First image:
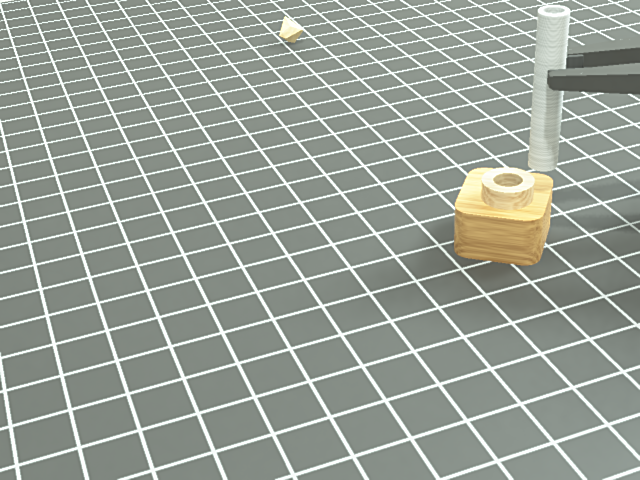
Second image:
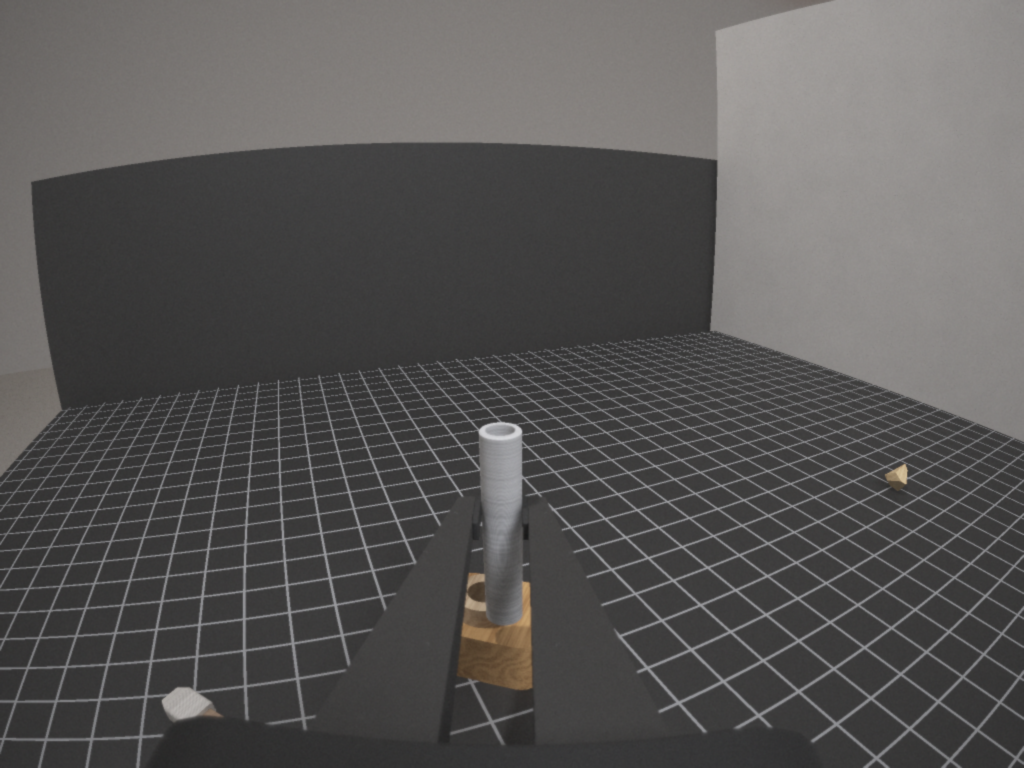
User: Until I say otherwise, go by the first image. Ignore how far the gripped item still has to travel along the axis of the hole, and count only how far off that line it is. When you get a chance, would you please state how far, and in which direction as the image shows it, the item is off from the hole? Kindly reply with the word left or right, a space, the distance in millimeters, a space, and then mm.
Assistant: right 16.6 mm
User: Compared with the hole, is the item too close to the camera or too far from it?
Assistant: Too far
